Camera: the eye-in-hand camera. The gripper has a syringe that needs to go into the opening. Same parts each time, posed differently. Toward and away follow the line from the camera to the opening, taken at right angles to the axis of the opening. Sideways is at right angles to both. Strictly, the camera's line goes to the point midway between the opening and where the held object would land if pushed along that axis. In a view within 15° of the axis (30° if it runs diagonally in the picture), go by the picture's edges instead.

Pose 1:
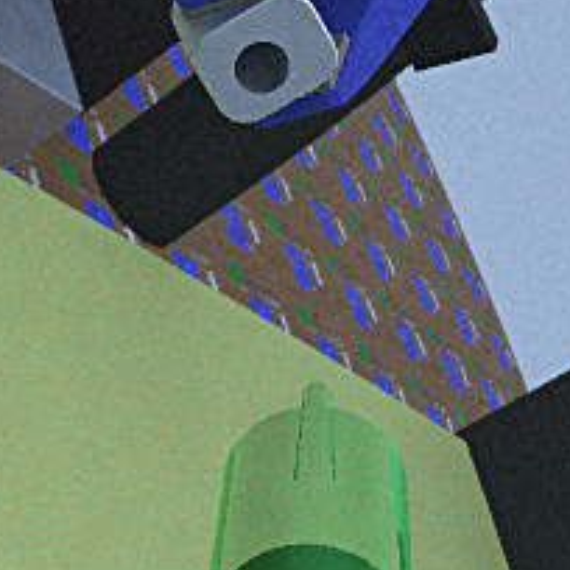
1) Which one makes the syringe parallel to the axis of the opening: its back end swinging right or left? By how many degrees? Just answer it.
10° right

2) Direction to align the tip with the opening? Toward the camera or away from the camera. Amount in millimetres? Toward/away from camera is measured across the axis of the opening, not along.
22 mm toward

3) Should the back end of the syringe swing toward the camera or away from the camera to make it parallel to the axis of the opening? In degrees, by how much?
11° away

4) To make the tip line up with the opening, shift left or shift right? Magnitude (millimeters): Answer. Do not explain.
13 mm right

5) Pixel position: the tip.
(317, 395)

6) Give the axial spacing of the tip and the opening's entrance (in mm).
55

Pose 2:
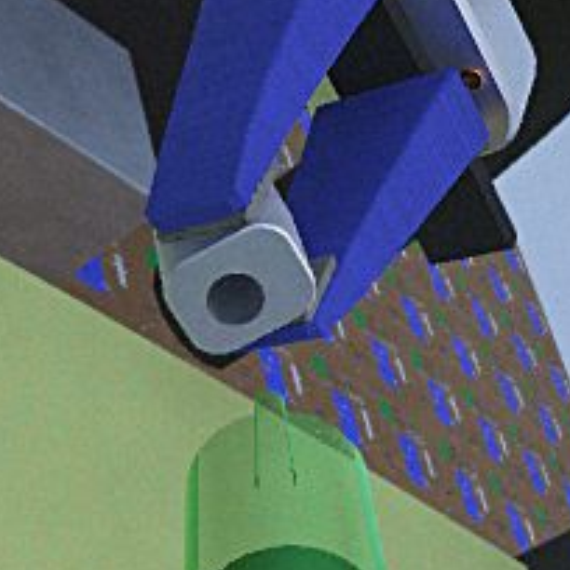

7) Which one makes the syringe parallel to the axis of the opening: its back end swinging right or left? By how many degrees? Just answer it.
4° right

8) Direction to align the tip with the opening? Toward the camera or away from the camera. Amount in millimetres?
1 mm toward

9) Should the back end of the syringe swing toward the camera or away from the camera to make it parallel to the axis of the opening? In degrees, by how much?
5° away

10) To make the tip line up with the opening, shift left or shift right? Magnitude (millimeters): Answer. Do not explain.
1 mm left

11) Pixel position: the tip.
(268, 402)

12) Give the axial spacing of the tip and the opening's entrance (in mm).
29

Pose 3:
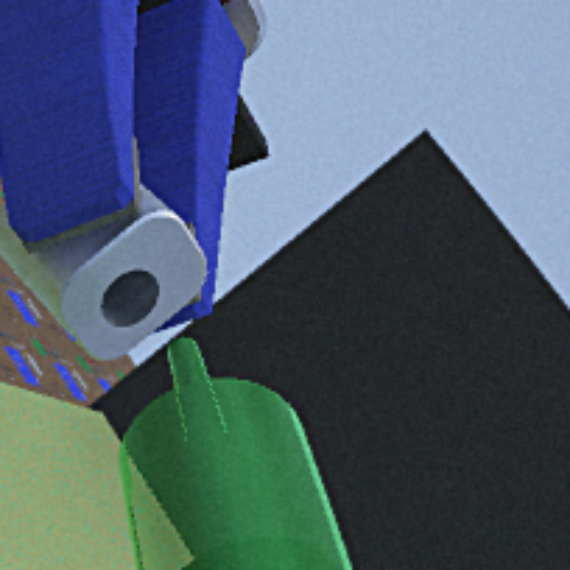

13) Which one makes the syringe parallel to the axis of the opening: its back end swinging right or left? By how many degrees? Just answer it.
15° right

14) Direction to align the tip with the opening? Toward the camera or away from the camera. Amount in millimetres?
2 mm toward

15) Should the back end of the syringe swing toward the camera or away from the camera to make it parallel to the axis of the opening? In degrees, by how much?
15° away

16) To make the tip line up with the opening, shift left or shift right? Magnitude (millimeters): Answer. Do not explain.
0 mm

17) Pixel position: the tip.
(182, 350)

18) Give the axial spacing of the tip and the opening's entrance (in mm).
13

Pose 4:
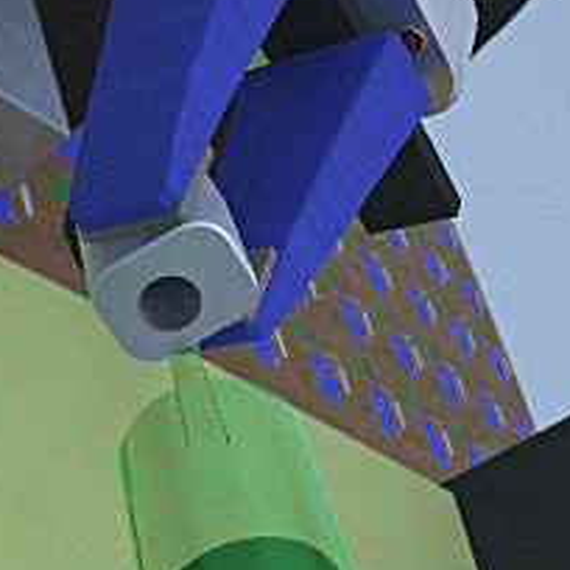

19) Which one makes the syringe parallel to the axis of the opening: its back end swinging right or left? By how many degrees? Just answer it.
0°

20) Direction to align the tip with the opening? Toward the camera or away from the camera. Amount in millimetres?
0 mm

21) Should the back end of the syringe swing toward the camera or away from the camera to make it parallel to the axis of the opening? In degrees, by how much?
0°

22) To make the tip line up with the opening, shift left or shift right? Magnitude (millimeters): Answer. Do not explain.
0 mm

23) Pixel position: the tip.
(182, 350)

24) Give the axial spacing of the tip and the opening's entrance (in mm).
12

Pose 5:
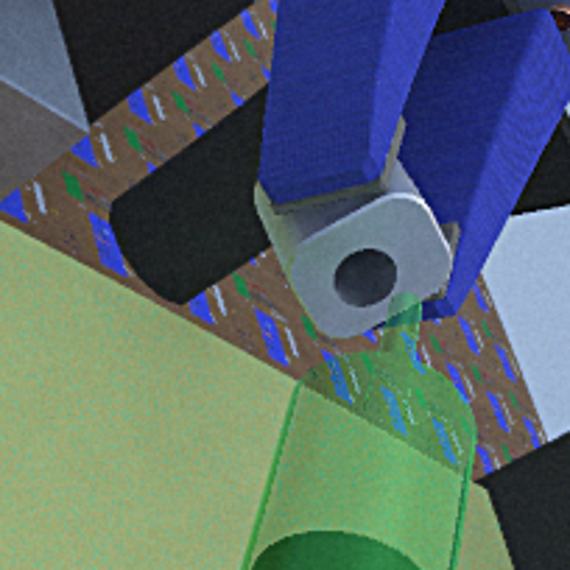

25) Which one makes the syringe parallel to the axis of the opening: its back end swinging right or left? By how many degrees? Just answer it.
23° right

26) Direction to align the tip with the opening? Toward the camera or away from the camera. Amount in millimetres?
1 mm away

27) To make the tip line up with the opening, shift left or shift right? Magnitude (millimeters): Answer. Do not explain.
3 mm left

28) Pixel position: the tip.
(406, 304)

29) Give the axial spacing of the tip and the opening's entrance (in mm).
11

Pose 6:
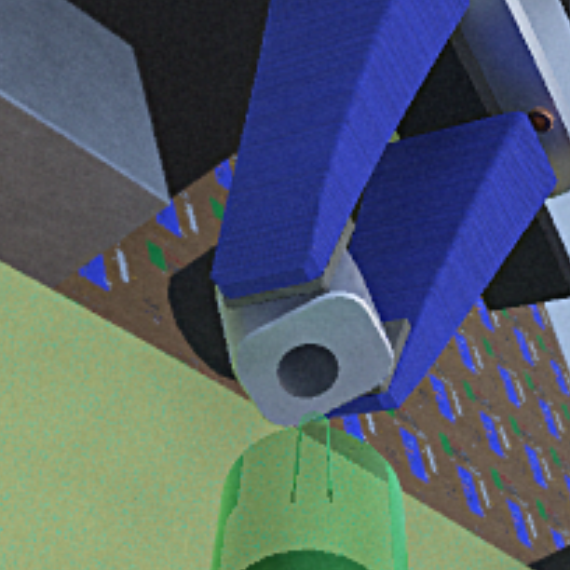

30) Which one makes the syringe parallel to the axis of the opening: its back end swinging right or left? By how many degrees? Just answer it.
7° right

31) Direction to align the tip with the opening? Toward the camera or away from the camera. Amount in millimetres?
1 mm toward

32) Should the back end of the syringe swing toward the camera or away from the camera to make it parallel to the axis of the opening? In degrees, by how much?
10° away

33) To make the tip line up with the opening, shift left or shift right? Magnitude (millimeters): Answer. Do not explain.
1 mm right

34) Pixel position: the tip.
(314, 424)

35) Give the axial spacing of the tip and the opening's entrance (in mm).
12

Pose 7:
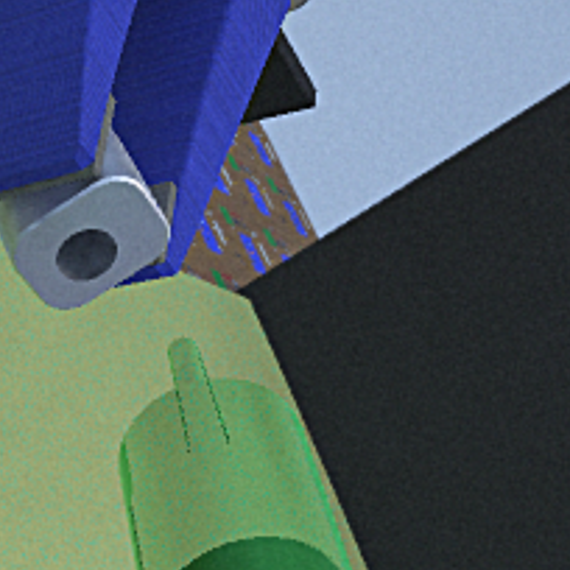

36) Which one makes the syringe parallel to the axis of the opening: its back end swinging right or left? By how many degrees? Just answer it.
7° right

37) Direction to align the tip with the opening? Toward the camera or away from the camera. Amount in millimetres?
3 mm toward

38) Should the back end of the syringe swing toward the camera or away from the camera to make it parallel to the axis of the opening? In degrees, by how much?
11° away

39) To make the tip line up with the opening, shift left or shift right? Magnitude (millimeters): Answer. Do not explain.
6 mm left

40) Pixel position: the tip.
(182, 350)

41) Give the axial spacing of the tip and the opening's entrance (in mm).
22
